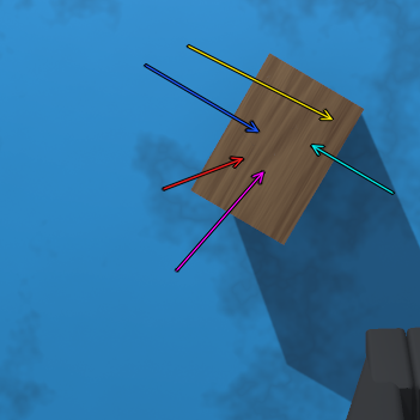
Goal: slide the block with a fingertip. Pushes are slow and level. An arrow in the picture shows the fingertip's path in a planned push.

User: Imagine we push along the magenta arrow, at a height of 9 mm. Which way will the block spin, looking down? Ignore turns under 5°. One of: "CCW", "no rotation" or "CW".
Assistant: no rotation
